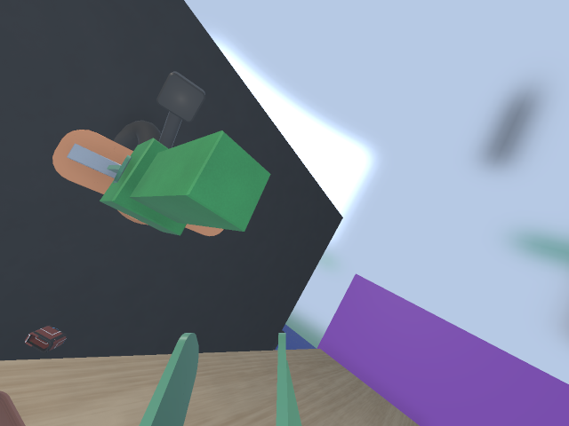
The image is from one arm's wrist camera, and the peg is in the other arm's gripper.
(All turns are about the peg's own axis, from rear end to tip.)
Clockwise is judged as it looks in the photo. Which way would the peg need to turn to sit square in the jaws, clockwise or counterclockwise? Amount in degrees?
4° counterclockwise

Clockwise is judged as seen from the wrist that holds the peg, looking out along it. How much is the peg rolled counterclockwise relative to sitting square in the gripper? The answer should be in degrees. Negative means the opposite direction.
+4
